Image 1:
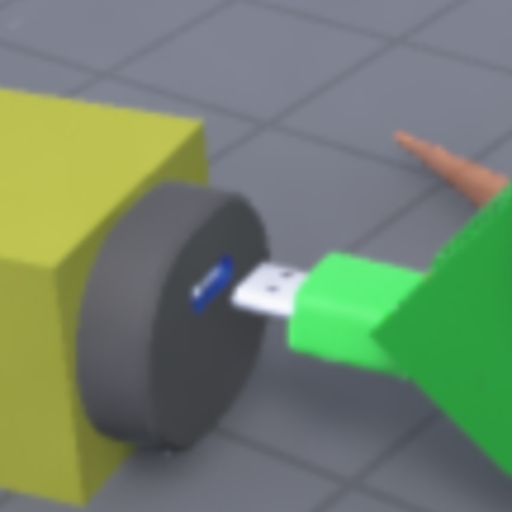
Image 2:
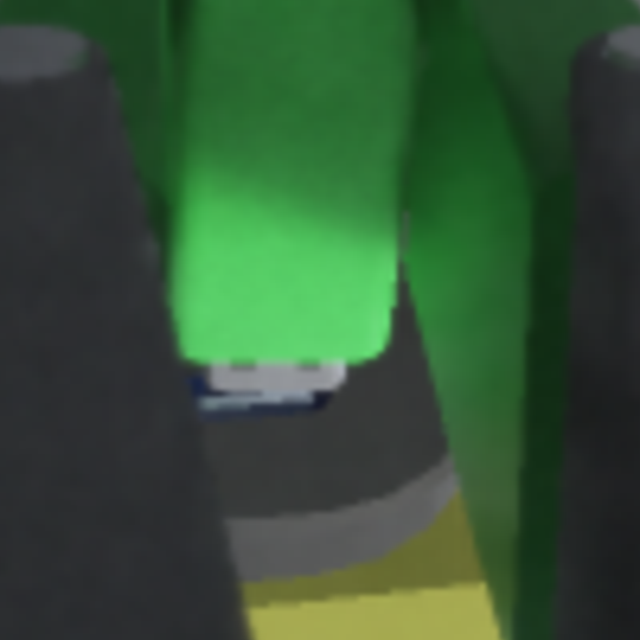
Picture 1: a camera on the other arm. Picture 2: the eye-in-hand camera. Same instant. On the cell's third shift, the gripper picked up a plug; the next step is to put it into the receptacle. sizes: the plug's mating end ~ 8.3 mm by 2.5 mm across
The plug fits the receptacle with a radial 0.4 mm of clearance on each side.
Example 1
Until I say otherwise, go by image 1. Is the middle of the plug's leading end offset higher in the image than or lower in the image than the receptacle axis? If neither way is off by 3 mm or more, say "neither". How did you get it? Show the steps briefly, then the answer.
Tip at x=248, y=285, receptacle at x=212, y=284
Gap along the axis ≈ 4.6 mm
Pushed straight in, it lands at x=209, y=278
Its miss has a component of 5.3 px toward the top of the picture
Scale that way ≈ 9.5 px/mm
Offset = 5.3 / 9.5 = 0.6 mm
Answer: neither
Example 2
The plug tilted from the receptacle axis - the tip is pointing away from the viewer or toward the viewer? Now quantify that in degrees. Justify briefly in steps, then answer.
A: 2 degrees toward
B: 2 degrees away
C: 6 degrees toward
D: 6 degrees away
If it were straight, the plug would be seen about 65° from end-on
It's seen about 71° from end-on
Its tail end leans 71 - 65 = 6° away from the viewer, so its tip points toward the viewer
Answer: C
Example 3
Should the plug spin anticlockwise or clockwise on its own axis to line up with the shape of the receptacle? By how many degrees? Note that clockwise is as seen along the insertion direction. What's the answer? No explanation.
7 degrees anticlockwise
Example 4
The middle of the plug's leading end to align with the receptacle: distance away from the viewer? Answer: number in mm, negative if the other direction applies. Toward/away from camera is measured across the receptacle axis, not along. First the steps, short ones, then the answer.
Image 1: tip at x=248, y=285, receptacle at x=212, y=284
Image 2: tip at x=273, y=373, receptacle at x=257, y=392
Let g be the gap along the axis, d the offset away from image 1's camera, and s the offset downward in image 1
s ≈ -0.6 mm
In image 1 it looks 3.8 mm out along the axis: 0.9 g + 0.43 d = 3.8
In image 2 it looks 0.7 mm across the axis (right is positive): -0.96 d + 0.27 s = 0.7
Solving: g = 4.7 mm, d = -0.9 mm
Answer: 0.9
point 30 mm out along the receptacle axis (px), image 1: x=477, y=334
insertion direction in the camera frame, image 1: [-0.90, -0.12, 0.42]
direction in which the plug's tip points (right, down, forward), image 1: [-0.92, -0.18, 0.35]
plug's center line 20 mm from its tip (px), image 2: x=286, y=175
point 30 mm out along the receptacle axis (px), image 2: x=310, y=133
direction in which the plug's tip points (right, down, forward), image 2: [-0.01, 0.57, 0.82]
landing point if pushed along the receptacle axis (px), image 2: x=266, y=406
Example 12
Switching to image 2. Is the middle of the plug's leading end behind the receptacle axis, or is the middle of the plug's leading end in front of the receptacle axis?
in front
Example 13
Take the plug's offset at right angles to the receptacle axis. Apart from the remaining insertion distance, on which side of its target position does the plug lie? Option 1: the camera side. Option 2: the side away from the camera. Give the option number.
1
